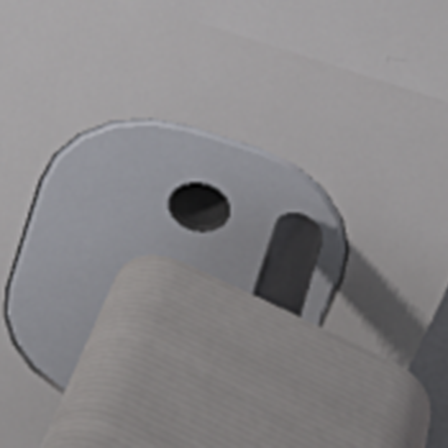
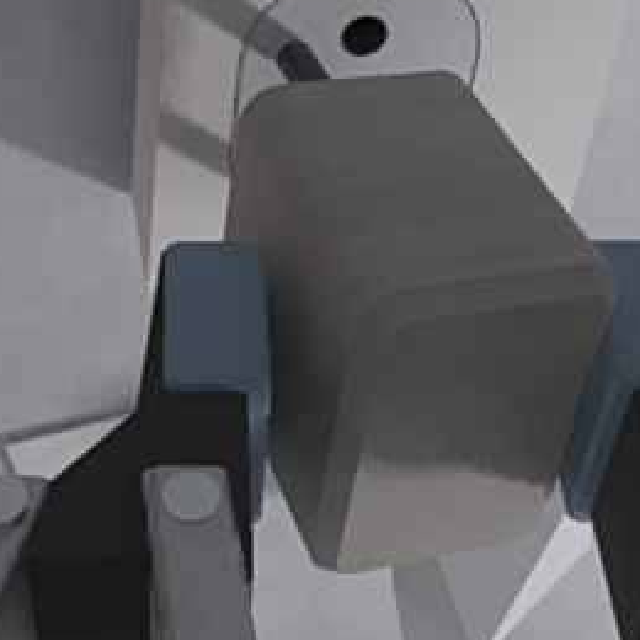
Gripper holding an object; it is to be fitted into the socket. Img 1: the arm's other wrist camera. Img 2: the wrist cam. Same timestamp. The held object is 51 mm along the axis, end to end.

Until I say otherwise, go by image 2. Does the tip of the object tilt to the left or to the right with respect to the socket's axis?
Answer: Left
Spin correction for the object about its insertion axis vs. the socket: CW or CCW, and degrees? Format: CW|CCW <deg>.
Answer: CCW 2
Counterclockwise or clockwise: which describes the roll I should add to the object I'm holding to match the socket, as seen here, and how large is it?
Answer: Counterclockwise, 2°.
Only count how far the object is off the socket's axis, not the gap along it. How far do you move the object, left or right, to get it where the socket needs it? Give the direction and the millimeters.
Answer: 8.7 mm right
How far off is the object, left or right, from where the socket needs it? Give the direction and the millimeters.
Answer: 8.7 mm left
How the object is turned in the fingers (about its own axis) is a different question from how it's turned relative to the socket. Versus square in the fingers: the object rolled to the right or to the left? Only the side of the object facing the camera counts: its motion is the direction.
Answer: Right
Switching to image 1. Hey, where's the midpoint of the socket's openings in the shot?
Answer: [170, 283]
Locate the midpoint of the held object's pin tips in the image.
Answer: [265, 302]
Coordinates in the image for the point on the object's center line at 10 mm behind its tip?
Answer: [238, 386]
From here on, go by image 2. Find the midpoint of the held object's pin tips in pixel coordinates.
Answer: [282, 124]
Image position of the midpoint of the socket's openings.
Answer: [353, 103]
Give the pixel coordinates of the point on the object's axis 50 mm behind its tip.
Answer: [462, 430]
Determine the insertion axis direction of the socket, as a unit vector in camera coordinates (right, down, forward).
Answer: [-0.17, -0.61, 0.78]
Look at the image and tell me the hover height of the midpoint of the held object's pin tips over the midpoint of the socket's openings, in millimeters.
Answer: 0.7 mm
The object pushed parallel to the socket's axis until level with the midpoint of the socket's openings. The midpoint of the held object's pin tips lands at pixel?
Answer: [280, 120]
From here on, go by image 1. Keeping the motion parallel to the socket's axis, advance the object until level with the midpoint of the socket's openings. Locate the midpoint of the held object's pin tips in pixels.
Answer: [266, 295]
